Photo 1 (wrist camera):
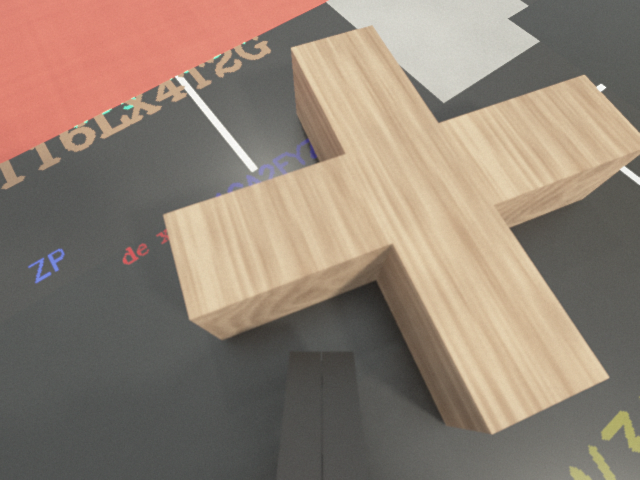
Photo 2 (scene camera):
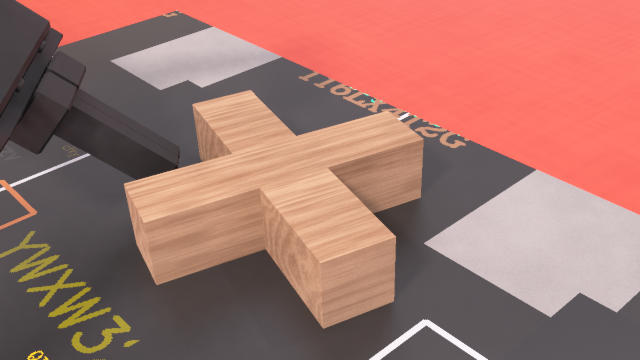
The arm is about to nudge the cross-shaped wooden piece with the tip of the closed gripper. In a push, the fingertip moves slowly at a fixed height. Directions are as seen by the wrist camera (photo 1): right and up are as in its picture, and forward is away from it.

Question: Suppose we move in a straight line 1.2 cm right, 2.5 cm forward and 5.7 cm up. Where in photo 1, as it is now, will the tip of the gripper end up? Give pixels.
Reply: [359, 154]

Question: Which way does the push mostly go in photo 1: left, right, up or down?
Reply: up

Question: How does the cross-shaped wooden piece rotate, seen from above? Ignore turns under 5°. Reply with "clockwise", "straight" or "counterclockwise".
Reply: clockwise

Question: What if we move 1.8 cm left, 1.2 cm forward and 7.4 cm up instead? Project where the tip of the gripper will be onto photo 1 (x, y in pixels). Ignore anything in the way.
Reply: [255, 81]

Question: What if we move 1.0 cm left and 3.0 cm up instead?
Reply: [279, 244]

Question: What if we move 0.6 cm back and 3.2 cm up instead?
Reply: [321, 234]
